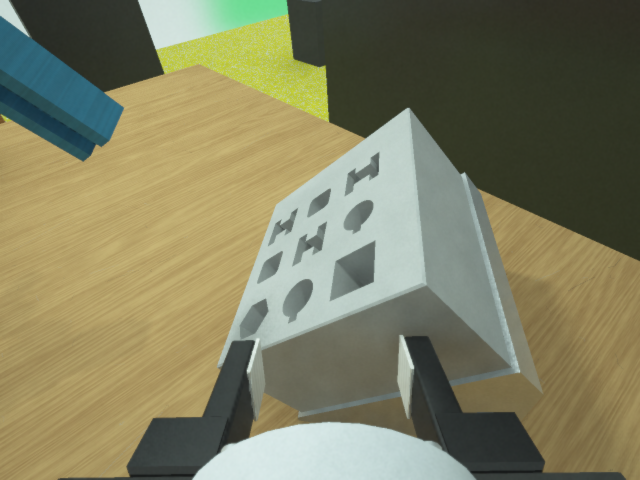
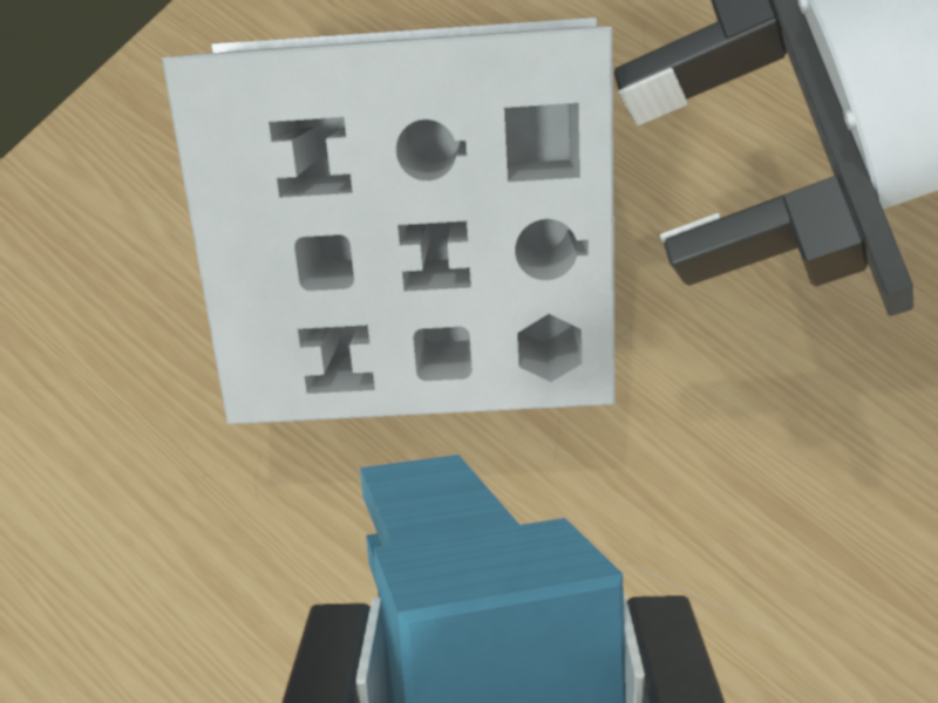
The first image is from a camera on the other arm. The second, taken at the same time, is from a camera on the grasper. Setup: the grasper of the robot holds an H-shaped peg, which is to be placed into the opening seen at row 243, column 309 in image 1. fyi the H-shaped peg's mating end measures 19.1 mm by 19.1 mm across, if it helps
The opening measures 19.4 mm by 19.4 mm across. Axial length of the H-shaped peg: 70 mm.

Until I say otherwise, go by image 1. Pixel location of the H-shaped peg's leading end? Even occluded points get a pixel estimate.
[103, 134]
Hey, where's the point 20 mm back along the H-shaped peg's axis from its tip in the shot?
[49, 98]
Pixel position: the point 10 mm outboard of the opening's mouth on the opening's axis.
[294, 231]
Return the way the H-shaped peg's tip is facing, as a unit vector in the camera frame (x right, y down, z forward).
[0.56, 0.44, 0.70]
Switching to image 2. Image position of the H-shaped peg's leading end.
[413, 508]
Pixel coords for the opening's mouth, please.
[434, 256]
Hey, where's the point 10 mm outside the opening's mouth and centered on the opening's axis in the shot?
[432, 265]
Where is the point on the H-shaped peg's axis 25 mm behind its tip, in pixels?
[441, 557]
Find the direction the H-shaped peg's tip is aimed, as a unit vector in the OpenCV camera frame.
[-0.24, -0.15, 0.96]
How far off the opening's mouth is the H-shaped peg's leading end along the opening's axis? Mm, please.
92.7 mm
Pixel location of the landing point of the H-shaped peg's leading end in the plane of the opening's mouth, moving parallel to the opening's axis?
[438, 343]
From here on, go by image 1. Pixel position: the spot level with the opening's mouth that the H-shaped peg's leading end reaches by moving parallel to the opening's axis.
[274, 263]
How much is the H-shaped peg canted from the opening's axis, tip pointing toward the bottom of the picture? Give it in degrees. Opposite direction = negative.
-3
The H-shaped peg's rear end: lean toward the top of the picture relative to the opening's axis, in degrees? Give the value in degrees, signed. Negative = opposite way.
-3
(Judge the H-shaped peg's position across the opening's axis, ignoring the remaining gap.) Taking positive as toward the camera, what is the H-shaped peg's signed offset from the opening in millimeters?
-18.3 mm
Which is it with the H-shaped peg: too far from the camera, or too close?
Too far from the camera, 18.3 mm.
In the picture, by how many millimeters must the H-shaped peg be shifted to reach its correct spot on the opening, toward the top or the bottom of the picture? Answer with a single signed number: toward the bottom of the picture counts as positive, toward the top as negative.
-18.2 mm
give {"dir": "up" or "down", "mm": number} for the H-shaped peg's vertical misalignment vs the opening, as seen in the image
{"dir": "down", "mm": 18.2}
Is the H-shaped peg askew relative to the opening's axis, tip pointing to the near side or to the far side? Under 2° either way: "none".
Far side
